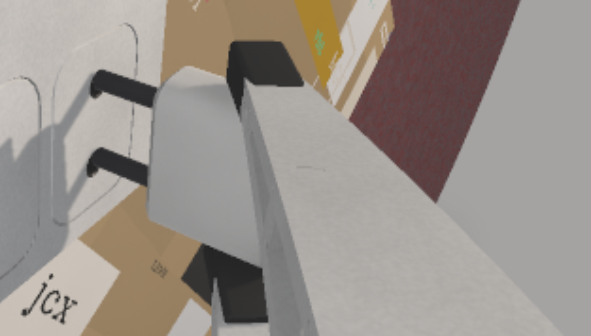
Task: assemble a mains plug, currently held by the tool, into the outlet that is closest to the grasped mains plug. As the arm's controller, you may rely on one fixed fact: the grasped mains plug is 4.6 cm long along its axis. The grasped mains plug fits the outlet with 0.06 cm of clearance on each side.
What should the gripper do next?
Tilt the mains plug's tail end 2 degrees toward the top of the picture, pivoting on its tip. Twist it 5 degrees clockwise, as seen from its tail end. Shift the mains plug 1.4 mm toward the bottom of the picture and 1.6 mm away from the viewer. Then slide it straight in.
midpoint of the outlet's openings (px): (96, 125)
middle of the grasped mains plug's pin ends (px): (96, 118)
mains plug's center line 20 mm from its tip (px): (180, 149)
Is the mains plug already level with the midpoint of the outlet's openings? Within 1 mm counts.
yes
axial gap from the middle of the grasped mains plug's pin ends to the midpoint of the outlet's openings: 0.5 mm
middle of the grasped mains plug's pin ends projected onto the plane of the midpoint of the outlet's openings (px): (95, 117)
